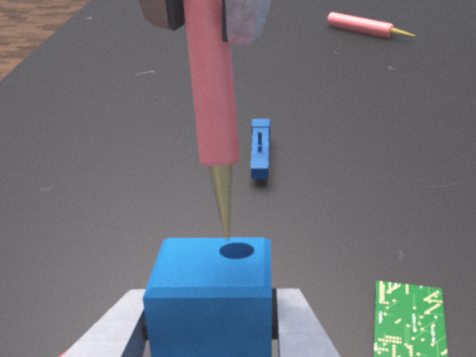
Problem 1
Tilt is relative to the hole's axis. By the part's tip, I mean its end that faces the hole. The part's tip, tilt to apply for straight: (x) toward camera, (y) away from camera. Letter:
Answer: y

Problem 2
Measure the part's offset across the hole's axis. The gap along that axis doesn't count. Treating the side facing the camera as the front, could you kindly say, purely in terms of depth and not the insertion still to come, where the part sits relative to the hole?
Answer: In front of it

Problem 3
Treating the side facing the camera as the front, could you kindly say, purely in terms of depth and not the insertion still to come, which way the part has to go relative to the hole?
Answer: Toward the back

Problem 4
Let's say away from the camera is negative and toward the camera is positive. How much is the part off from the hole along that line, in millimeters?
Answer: +6 mm

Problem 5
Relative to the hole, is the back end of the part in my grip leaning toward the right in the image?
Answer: No

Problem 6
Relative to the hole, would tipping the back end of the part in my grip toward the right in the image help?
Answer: Yes

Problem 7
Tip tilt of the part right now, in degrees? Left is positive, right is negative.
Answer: -2.8°

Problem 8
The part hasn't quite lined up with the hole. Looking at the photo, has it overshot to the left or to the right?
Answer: It has overshot to the left.

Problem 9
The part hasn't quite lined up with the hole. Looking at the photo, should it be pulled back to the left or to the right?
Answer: It should be pulled back to the right.
